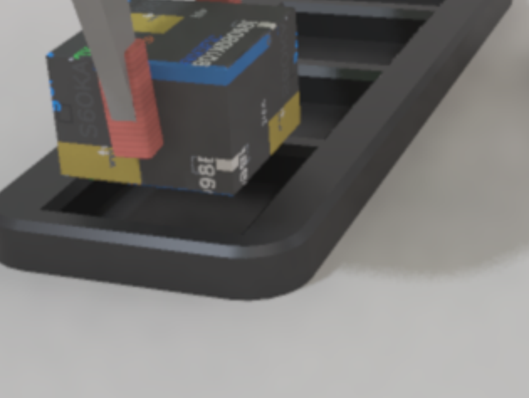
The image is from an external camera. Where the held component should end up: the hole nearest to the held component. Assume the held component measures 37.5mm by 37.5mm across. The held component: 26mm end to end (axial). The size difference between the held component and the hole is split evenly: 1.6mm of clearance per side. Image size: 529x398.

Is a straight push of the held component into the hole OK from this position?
Yes. It's lined up and straight, so guide it straight in.
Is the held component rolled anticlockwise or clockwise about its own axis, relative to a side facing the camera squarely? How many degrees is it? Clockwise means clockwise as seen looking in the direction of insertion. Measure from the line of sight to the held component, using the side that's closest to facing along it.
25.7 deg clockwise
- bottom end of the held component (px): (184, 150)
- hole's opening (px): (183, 177)
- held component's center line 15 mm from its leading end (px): (178, 81)
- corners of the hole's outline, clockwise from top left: (52, 206), (137, 132), (307, 149), (237, 229)
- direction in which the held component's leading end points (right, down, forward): [0.05, 0.85, 0.52]
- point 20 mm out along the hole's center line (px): (175, 86)
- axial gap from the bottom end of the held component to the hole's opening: 6.2 mm
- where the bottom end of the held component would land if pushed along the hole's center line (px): (187, 177)
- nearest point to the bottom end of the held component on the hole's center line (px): (181, 149)
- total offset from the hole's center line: 0.8 mm
